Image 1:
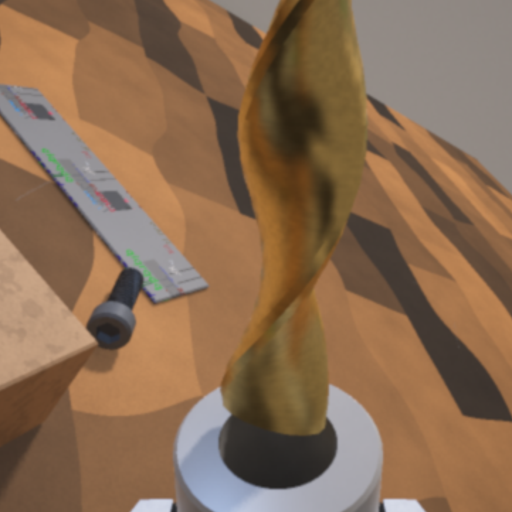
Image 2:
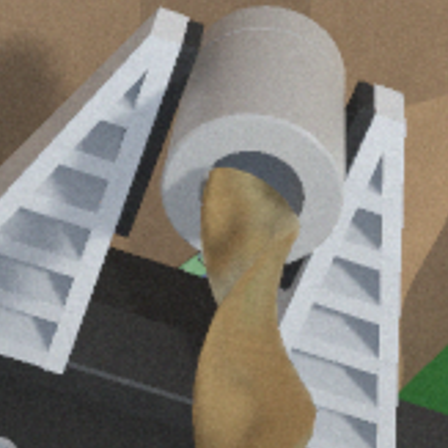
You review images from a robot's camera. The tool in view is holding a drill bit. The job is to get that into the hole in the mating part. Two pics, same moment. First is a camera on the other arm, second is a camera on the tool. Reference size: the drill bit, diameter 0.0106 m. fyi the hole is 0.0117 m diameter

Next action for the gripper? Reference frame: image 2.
Tilt the drill bit's tail end 5.0° left, pivoting on its leading end. Move the drill bit 1.4 mm away from the camera. Then guide it straight in.

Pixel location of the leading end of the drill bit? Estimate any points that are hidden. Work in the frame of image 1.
[272, 412]

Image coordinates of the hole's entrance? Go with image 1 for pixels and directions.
[277, 439]

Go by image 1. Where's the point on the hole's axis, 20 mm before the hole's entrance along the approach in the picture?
[277, 259]

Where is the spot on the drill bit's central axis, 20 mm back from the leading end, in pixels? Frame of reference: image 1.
[292, 231]

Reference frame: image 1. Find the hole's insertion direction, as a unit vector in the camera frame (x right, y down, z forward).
[0.00, 0.93, 0.37]

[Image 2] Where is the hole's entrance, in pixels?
[251, 195]

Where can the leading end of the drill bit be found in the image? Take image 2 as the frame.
[249, 195]

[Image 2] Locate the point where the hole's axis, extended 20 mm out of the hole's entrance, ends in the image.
[237, 311]

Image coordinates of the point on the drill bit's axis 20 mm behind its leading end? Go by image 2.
[252, 317]

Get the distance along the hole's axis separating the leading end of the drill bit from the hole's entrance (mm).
2.1 mm

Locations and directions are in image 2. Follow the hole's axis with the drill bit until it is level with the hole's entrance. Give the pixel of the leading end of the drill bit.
[251, 184]

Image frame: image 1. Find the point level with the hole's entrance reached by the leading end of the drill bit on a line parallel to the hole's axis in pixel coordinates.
[272, 429]

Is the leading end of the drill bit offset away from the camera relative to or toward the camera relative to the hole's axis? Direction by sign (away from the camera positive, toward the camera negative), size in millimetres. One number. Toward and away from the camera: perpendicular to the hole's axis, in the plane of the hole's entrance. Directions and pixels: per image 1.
+1.3

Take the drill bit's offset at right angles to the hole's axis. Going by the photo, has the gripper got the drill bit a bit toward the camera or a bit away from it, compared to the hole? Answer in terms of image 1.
A bit away from the camera, 1.3 mm.
